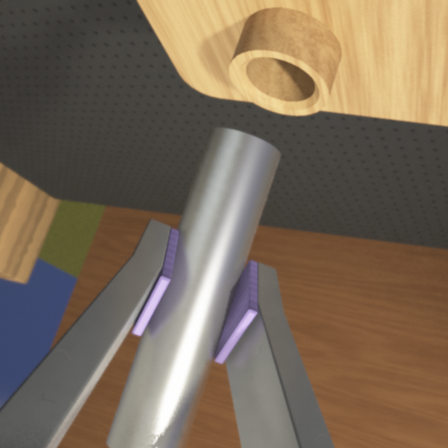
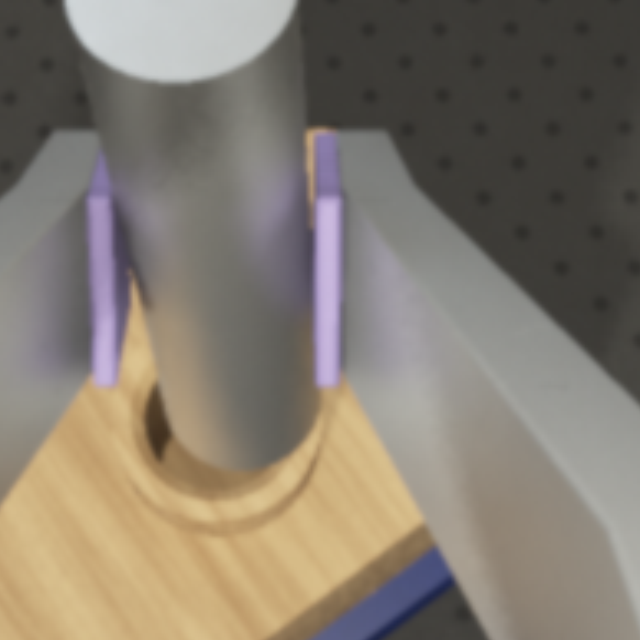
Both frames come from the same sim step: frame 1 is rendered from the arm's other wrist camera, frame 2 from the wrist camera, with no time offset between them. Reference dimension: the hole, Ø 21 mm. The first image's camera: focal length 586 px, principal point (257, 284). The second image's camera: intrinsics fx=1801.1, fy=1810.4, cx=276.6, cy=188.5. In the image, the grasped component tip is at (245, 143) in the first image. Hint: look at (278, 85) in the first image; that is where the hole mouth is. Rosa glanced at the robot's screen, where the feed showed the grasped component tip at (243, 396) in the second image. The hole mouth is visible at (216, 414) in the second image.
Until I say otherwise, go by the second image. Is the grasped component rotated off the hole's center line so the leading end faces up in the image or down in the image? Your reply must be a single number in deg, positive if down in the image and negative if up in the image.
11

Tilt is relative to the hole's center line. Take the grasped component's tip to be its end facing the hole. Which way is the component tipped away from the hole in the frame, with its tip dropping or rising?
dropping

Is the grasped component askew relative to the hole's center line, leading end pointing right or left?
right

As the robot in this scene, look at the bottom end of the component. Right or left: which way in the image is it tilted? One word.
right

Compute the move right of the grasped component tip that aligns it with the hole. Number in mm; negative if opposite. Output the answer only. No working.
-4.2

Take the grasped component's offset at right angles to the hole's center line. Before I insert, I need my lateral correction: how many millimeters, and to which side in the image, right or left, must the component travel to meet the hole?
4.2 mm, left

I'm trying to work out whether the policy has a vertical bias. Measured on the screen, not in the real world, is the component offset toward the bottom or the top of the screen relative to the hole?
Bottom

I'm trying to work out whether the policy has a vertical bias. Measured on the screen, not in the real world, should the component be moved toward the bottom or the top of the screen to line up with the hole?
Top
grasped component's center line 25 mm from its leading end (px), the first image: (216, 229)
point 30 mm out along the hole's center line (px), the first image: (248, 177)
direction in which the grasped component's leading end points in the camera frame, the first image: [0.31, -0.95, 0.03]
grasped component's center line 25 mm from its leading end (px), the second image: (230, 309)
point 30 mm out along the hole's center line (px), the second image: (209, 364)
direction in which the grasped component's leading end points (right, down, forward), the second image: [0.05, 0.51, 0.86]
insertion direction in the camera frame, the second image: [0.00, 0.33, 0.94]
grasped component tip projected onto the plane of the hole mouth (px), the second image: (246, 431)
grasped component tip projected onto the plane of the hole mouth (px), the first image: (268, 74)

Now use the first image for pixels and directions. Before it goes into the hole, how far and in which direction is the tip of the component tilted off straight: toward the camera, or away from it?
12° toward the camera
